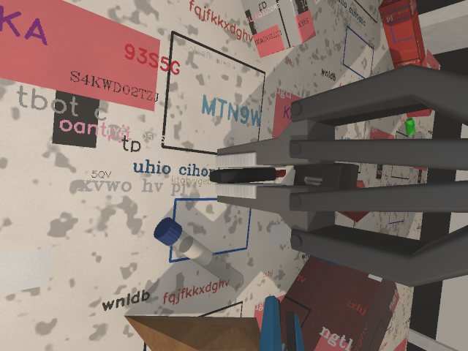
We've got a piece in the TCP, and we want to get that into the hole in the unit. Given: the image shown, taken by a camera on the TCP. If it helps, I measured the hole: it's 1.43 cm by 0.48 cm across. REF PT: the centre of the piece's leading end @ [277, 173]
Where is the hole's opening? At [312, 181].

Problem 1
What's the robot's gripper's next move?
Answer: Tilt the piece's rear end 10° toward the top of the picture and 3° toward the viewer, pivoting on its tip. Roll it 5° clockwise, as seen from its rear end. Move the piece 1 mm toward the bottom of the picture and 1 mm away from the viewer. Then push it straight in.
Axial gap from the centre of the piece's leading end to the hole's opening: 41 mm
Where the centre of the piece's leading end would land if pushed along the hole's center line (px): [314, 180]
